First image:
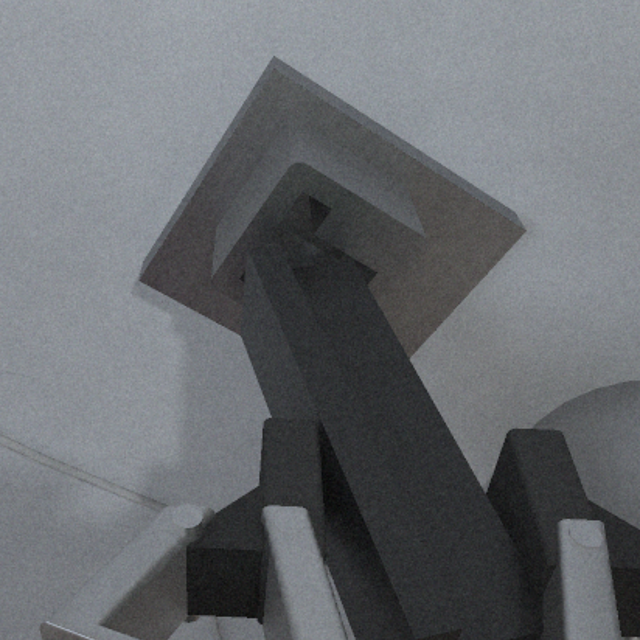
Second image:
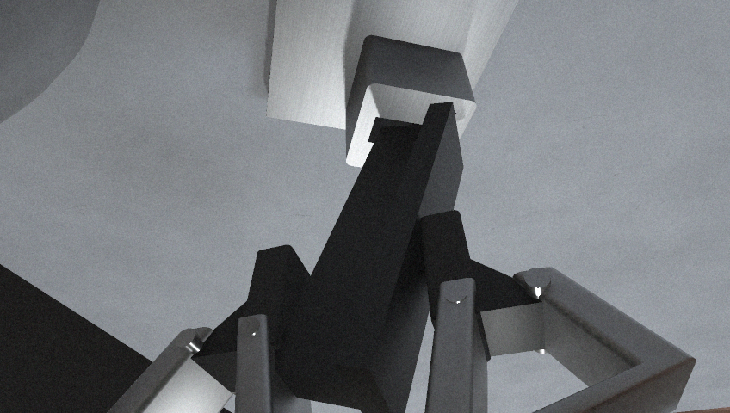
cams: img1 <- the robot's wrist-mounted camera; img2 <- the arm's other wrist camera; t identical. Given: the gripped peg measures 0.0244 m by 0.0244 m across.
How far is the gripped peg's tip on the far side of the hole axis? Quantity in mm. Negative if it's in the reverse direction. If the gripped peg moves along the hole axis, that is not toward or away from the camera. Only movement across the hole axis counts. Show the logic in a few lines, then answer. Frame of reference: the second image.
The second image: tip at (420, 138), hole at (407, 135)
The first image: tip at (297, 286), hole at (317, 264)
Let g be the gap along the axis, d the offset away from the second image's camera, and s the offset to the right in the second image
s ≈ 4.1 mm
In the second image it looks 1.5 mm out along the axis: 0.67 g + 0.74 d - 0.01 s = 1.5
In the first image it looks 4.2 mm out along the axis: 0.47 g - 0.84 d - 0.25 s = 4.2
Solving: g = 5.7 mm, d = -3.0 mm
Final answer: -3.0

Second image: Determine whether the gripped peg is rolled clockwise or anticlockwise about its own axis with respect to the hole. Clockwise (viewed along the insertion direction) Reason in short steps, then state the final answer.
Across its tip, its midline runs from (385, 140) to (458, 136)
Matched to the hole, that would run from (385, 124) to (456, 152)
So it's rolled about 30° anticlockwise
Final answer: anticlockwise

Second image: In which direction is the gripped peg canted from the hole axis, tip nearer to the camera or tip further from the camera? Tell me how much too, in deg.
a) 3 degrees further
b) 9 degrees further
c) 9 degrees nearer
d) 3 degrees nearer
b

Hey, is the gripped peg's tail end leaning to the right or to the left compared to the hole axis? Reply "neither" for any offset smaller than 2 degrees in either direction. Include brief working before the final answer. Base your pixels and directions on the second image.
Tip at (420, 138)
50 mm back along its center line: (378, 253)
If it were straight, that would be at (441, 272)
The difference has a component of 59.2 px to the left
At about 3.98 px/mm, that's 59.2 / 3.98 = 14.9 mm
Its tail end leans asin(14.9 / 50) = 17° that way, so its tip points to the right
Final answer: left
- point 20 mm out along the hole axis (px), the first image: (322, 310)
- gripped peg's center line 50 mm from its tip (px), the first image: (382, 465)
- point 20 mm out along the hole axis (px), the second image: (413, 179)
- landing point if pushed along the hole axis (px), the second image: (418, 126)
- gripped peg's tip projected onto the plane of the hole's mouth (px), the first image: (296, 273)

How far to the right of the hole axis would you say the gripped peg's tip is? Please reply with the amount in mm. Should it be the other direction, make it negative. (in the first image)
-4.7

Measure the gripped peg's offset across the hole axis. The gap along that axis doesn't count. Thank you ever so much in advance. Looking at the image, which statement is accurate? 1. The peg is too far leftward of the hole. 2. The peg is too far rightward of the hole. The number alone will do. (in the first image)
1
